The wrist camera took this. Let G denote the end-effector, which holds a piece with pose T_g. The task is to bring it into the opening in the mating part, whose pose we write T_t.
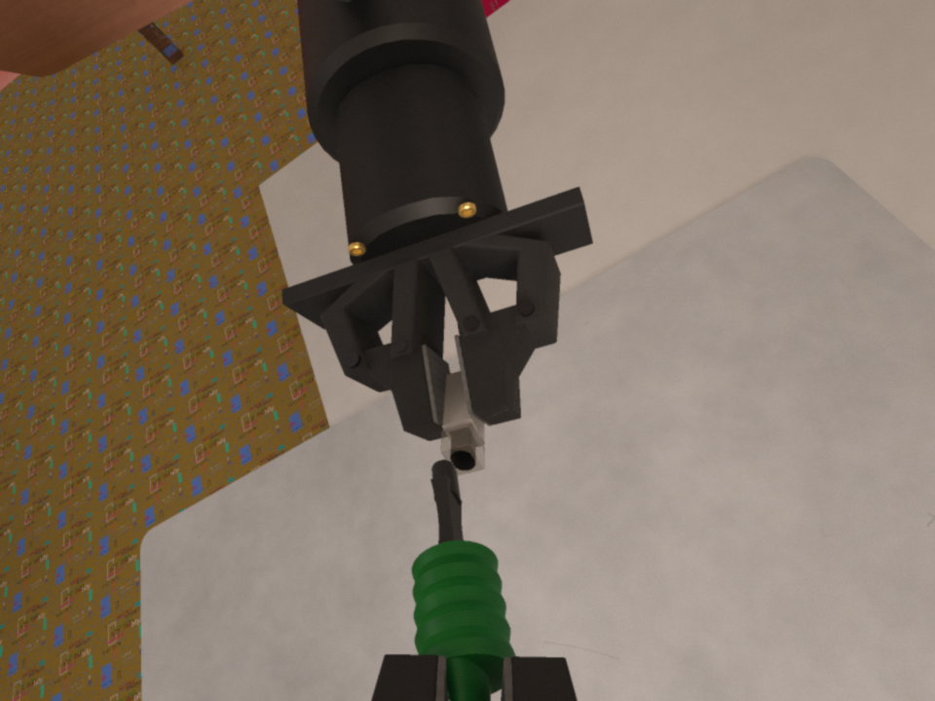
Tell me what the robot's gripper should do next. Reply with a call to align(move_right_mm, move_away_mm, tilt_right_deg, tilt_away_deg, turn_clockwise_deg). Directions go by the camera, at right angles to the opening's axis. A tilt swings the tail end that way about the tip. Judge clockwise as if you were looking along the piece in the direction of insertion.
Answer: align(4.6, 2.4, -8, 3, -2)
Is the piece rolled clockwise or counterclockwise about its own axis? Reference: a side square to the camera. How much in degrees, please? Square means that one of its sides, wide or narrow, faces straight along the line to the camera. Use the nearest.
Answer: Counterclockwise, 16°
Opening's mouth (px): [463, 460]
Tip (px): [444, 469]
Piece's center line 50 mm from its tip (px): [468, 688]
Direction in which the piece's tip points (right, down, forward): [-0.12, -0.58, 0.81]
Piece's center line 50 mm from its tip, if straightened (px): [429, 695]
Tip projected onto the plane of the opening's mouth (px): [445, 453]
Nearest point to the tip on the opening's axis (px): [462, 477]
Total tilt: 8°
